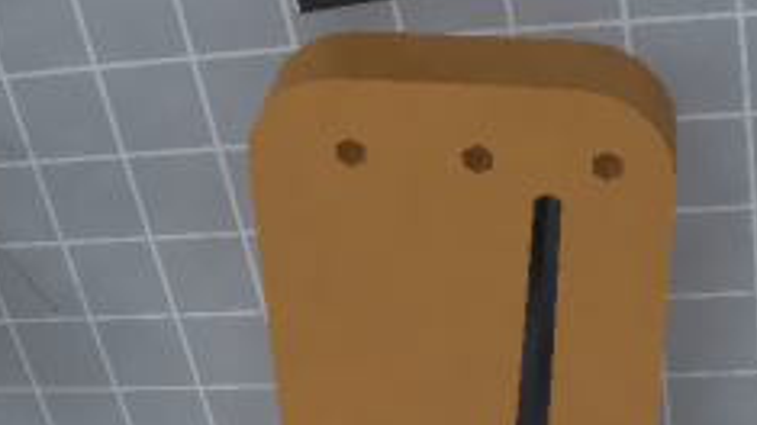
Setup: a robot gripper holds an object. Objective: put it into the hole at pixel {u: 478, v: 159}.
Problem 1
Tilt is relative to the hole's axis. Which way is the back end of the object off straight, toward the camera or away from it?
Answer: Away from the camera, by 4°.
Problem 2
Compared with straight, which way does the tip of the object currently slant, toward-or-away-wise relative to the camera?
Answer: Toward the camera
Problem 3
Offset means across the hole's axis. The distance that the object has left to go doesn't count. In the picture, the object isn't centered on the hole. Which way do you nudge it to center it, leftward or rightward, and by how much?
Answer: Leftward, 7.9 mm
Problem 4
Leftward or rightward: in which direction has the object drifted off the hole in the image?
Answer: Rightward
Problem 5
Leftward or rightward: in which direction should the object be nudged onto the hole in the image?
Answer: Leftward
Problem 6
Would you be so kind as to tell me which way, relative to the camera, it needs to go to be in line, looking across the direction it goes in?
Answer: Away from the camera
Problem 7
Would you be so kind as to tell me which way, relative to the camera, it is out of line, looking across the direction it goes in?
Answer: Toward the camera
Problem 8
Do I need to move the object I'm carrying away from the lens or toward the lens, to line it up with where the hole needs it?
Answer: I need to move it away from the lens.
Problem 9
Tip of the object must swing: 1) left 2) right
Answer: 2
